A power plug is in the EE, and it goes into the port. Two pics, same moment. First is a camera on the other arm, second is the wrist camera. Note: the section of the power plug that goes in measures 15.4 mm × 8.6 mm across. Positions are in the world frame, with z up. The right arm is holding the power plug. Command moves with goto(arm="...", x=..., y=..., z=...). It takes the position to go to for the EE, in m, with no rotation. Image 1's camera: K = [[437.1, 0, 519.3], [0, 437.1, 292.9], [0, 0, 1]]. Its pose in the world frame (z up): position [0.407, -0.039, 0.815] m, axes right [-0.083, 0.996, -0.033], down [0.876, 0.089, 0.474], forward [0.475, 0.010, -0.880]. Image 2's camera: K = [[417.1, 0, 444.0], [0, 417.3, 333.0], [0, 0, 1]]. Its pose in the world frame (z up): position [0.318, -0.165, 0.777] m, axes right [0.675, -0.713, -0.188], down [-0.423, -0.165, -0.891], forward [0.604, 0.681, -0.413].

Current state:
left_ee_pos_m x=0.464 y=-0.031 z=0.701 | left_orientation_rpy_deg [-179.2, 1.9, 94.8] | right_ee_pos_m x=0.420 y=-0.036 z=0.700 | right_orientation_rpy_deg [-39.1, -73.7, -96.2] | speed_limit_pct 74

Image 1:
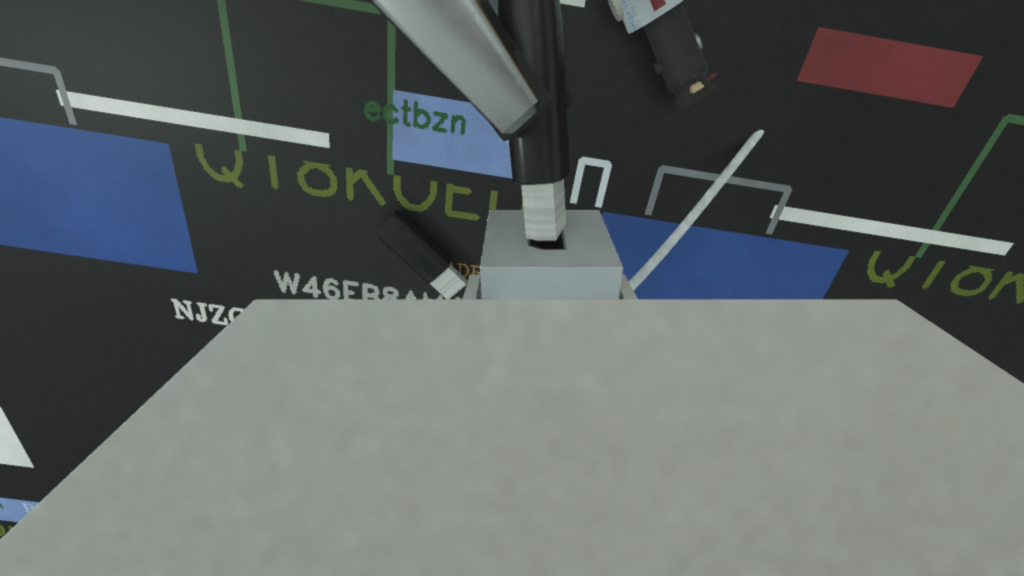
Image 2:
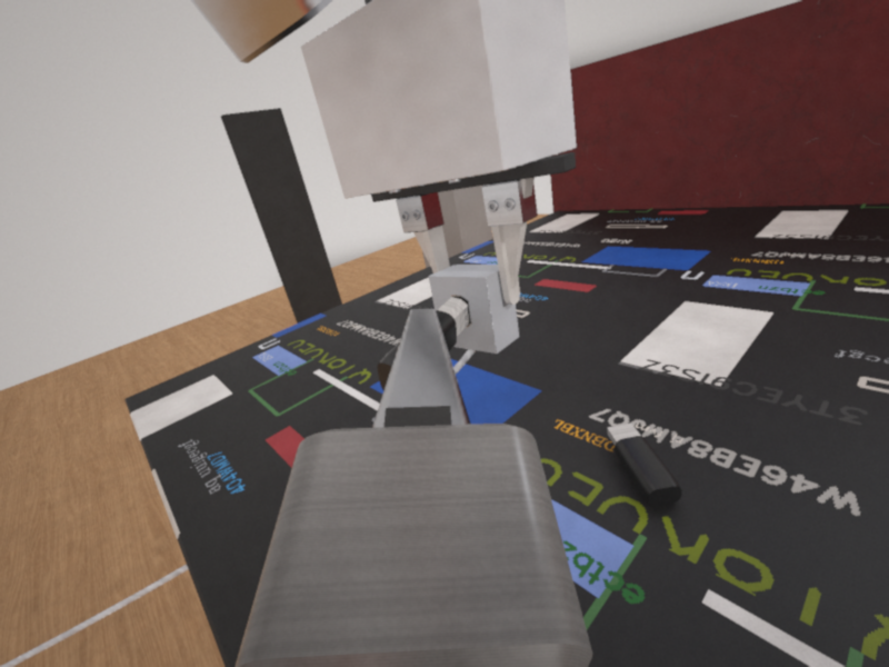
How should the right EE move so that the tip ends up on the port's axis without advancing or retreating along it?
goto(arm="right", x=0.420, y=-0.036, z=0.700)
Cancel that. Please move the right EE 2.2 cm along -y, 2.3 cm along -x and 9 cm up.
goto(arm="right", x=0.397, y=-0.058, z=0.790)
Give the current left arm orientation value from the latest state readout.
[-179.2, 1.9, 94.8]
